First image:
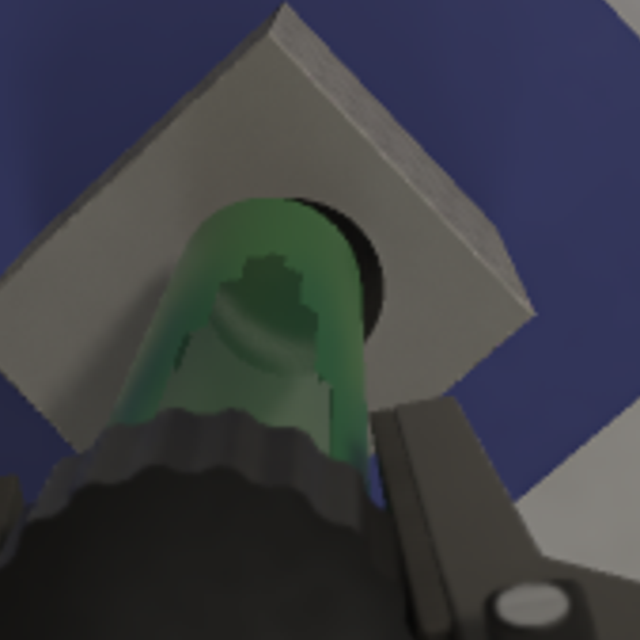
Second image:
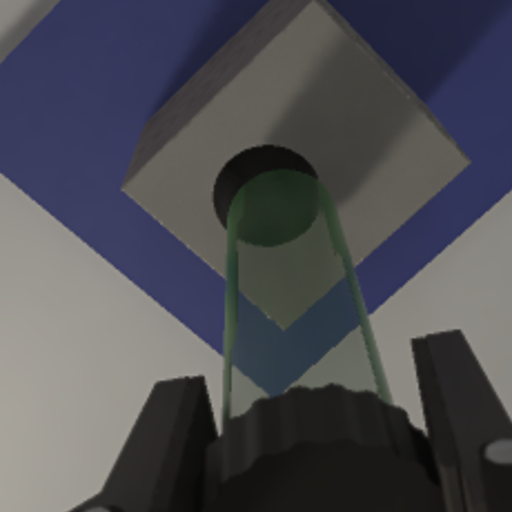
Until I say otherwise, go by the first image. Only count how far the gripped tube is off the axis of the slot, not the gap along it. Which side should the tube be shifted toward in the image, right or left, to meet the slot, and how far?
Right, 4 mm
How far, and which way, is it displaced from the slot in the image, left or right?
4 mm left
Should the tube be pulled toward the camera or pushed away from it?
pushed
